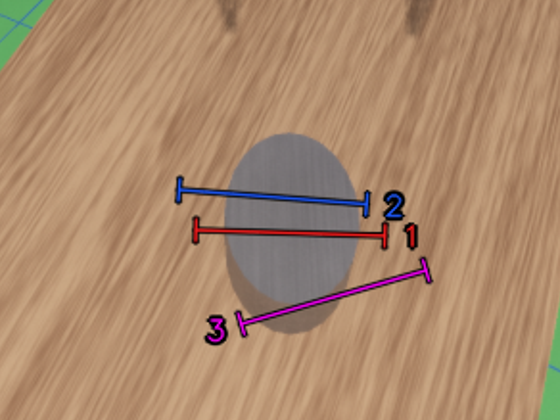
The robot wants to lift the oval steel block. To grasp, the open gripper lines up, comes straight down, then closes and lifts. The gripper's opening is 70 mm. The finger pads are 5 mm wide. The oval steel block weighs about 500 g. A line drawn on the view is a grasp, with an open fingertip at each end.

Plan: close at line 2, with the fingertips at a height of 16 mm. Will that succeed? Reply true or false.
true
